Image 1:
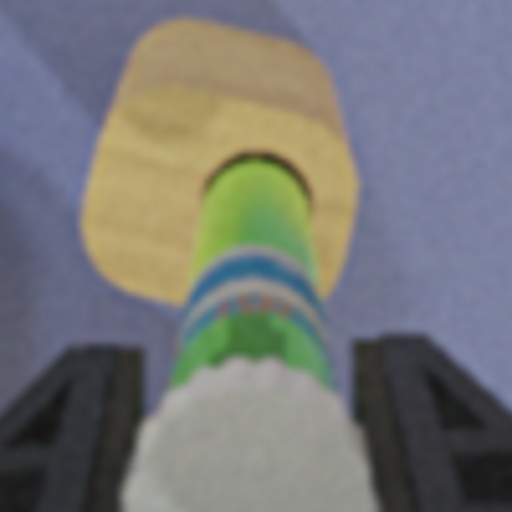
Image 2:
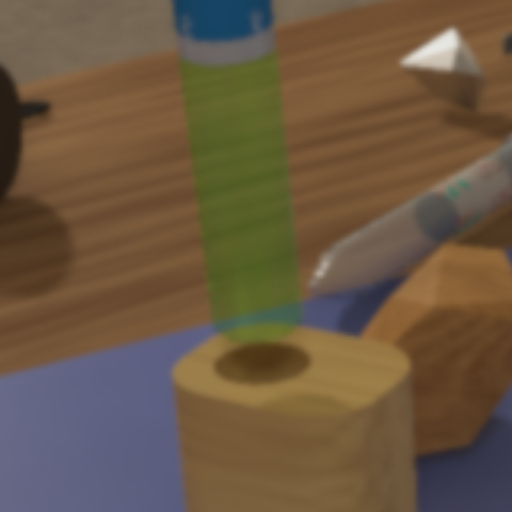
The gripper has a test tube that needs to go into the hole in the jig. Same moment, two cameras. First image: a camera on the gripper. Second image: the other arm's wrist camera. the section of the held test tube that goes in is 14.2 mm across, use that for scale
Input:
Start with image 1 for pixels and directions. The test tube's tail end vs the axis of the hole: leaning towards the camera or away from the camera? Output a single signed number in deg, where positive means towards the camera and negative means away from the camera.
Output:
6
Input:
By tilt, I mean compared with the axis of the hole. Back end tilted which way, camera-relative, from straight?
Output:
Toward the camera.
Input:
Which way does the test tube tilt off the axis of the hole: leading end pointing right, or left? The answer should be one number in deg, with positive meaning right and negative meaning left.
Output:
0
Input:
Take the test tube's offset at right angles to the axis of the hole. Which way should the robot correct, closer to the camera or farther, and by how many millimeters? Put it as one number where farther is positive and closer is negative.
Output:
+1.3 mm
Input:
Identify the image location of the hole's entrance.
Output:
[256, 208]
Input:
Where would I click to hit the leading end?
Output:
[255, 217]
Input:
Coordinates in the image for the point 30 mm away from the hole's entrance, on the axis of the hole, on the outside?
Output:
[258, 291]
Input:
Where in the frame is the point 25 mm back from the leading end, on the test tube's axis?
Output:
[254, 265]
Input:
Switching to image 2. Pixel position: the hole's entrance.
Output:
[262, 363]
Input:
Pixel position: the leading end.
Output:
[258, 323]
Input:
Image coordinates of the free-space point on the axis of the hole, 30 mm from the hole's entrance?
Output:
[249, 188]
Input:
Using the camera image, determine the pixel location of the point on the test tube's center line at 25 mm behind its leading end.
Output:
[242, 181]
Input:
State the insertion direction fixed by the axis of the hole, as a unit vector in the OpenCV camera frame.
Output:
[0.04, 0.92, 0.39]
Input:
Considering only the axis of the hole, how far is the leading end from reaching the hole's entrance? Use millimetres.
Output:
7.7 mm
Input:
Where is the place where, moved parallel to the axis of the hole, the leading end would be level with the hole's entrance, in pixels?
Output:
[261, 366]
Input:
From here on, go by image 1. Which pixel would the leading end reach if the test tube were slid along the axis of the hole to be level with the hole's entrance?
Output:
[254, 198]
